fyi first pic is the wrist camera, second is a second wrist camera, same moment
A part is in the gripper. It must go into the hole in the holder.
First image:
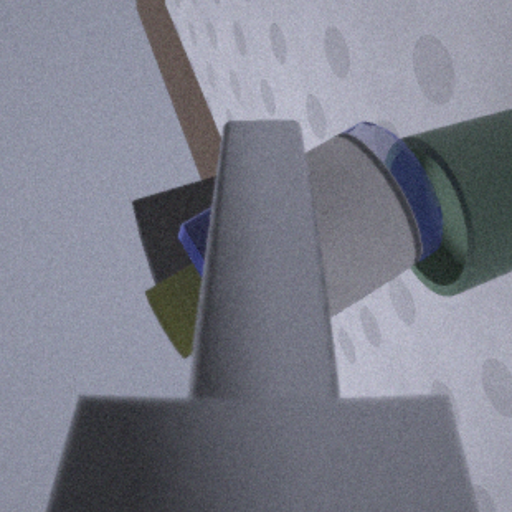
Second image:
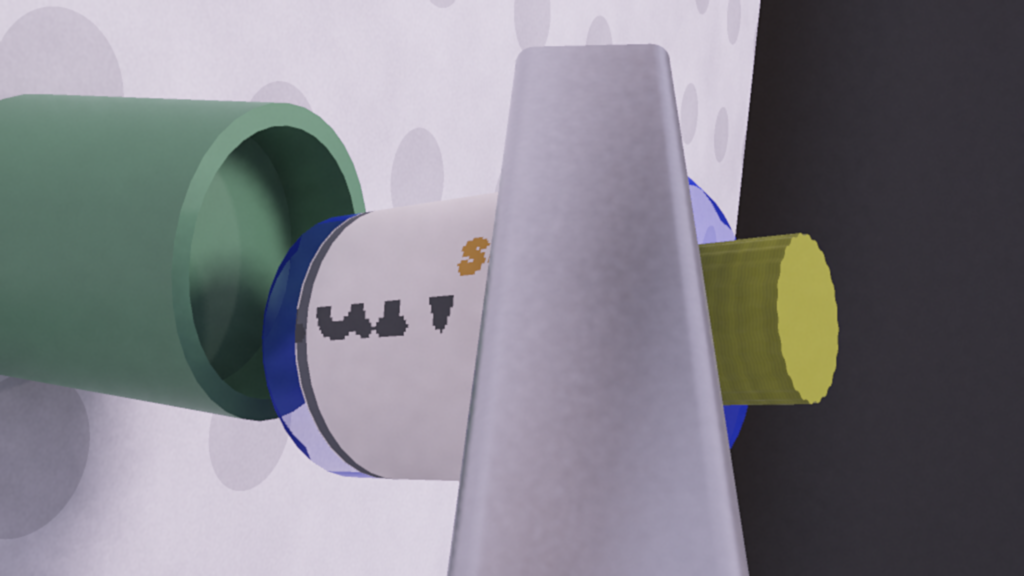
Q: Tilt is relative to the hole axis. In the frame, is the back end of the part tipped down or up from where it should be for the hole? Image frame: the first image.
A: down
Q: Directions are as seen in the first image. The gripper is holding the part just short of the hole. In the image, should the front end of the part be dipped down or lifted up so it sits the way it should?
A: down
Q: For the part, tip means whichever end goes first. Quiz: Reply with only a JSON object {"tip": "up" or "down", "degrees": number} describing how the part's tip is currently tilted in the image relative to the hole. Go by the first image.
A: {"tip": "up", "degrees": 13}
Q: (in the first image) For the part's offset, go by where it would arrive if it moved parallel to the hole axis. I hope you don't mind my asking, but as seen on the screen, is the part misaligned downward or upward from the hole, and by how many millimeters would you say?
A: Upward, 9 mm
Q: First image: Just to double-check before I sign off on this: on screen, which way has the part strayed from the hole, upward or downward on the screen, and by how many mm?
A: Upward, 9 mm
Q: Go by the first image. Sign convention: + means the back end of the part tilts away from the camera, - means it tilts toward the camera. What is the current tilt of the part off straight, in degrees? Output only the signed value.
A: +6
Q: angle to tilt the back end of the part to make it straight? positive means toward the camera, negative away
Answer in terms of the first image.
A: +6°
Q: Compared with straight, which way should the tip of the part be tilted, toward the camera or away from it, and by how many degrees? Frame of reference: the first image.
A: Away from the camera, 6°
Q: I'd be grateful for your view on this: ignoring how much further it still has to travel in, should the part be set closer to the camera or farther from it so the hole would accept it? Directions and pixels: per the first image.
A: farther
